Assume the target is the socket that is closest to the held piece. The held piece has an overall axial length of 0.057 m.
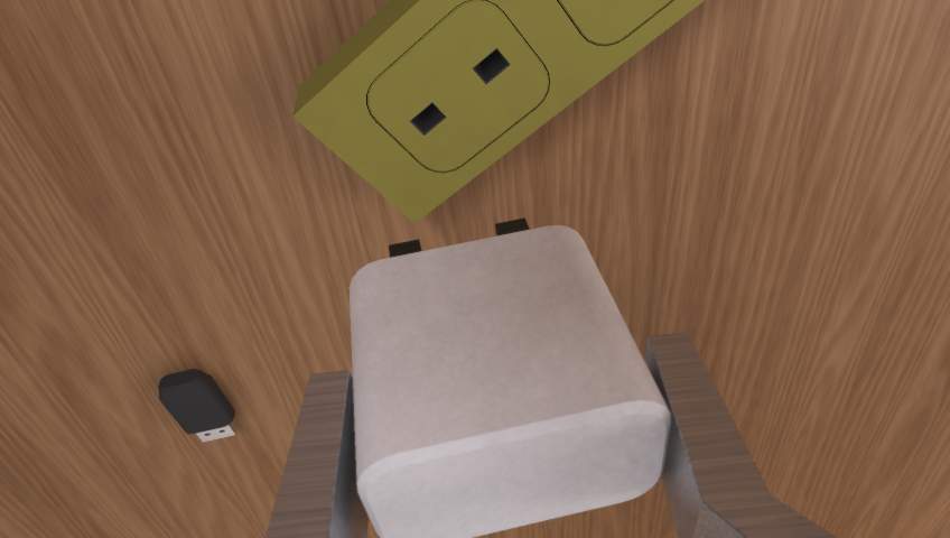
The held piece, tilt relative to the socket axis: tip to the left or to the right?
left
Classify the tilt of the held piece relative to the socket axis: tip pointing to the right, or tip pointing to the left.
left
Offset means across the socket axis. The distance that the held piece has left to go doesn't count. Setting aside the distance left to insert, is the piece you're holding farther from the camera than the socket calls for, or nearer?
Farther
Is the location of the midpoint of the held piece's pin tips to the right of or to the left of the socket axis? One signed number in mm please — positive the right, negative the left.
-7.2
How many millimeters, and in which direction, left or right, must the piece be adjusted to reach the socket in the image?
7.2 mm, right
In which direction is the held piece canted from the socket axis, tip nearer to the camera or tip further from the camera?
nearer
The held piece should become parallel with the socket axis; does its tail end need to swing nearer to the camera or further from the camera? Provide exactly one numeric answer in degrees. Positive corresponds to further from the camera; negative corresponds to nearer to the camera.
-2
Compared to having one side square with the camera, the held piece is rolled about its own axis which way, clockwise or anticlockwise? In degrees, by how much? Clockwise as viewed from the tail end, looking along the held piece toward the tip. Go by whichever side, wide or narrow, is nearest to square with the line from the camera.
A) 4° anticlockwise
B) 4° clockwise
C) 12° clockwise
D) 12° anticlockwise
B
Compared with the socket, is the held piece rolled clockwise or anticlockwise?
clockwise
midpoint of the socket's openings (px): (459, 93)
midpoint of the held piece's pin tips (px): (458, 237)
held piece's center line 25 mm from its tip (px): (480, 322)
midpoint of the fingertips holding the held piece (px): (502, 389)
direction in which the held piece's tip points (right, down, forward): [-0.18, -0.63, 0.75]
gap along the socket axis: 54.5 mm
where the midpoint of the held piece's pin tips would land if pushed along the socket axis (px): (437, 119)
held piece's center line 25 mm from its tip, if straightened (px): (472, 321)
